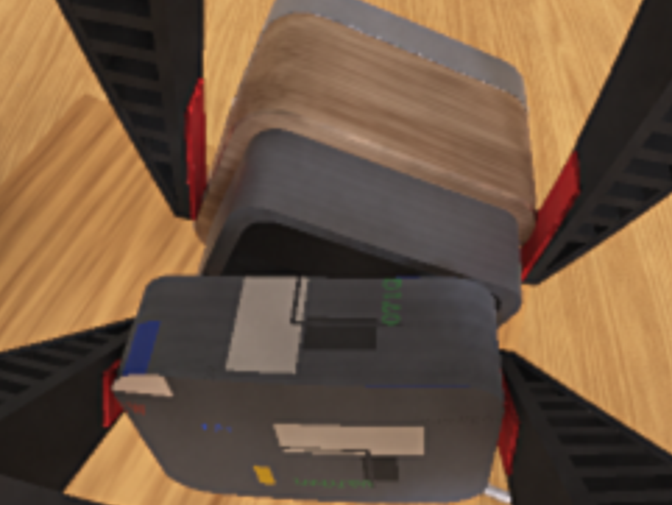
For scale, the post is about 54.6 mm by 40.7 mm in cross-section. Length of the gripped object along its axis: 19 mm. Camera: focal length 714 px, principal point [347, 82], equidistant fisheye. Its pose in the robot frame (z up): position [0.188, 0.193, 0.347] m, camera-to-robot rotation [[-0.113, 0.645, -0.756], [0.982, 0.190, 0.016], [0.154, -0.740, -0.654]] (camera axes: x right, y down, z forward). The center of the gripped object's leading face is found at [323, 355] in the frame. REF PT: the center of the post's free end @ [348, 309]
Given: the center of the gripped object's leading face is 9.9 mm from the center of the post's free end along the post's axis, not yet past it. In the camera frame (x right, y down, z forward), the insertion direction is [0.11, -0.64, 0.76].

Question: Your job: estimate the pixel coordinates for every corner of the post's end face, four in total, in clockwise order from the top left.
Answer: [236, 197], [536, 296], [428, 385], [183, 311]
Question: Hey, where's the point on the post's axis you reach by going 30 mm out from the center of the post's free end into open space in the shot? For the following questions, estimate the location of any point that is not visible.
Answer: [327, 461]
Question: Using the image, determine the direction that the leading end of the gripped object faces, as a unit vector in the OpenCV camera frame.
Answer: [0.07, -0.57, 0.82]
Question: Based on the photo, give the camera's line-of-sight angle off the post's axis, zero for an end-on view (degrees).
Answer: 58
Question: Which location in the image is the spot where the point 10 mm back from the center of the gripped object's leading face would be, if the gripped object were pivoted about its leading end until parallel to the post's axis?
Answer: [315, 405]
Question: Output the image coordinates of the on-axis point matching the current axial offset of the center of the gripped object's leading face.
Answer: [341, 355]
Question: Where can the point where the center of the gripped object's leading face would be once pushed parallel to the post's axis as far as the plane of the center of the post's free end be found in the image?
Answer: [330, 308]
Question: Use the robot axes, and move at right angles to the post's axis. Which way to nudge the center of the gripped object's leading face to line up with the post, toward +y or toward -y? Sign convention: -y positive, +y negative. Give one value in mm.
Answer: -3
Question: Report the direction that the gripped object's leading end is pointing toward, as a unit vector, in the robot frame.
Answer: [-0.99, -0.03, -0.10]
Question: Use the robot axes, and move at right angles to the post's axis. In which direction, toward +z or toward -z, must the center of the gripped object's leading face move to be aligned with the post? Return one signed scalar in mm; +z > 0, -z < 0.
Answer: 1
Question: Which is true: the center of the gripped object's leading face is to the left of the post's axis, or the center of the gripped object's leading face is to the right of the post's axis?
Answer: left
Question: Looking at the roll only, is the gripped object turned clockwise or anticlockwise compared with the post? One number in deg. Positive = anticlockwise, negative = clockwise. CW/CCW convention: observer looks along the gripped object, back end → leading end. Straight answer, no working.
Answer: 27
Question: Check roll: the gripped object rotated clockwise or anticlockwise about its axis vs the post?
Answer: anticlockwise
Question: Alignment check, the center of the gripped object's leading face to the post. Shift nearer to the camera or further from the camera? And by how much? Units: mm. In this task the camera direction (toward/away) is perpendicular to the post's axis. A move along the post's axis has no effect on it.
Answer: 1 mm nearer
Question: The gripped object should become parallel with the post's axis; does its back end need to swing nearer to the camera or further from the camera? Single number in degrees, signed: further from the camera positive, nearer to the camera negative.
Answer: 5
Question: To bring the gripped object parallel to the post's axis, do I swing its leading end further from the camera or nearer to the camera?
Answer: nearer
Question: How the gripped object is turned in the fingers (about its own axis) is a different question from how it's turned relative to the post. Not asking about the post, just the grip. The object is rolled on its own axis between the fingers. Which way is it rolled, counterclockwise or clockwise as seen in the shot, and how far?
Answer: Counterclockwise, 5°
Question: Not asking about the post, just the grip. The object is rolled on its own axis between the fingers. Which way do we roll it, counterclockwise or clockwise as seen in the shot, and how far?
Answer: Clockwise, 5°
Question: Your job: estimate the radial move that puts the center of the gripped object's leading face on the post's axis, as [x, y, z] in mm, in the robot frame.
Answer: [0.0, 3.2, 1.0]
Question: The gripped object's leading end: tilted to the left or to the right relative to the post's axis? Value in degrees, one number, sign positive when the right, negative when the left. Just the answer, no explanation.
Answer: -2
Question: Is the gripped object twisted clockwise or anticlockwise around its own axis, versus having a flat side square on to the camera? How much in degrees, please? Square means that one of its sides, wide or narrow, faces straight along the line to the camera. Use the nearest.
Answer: 9° anticlockwise
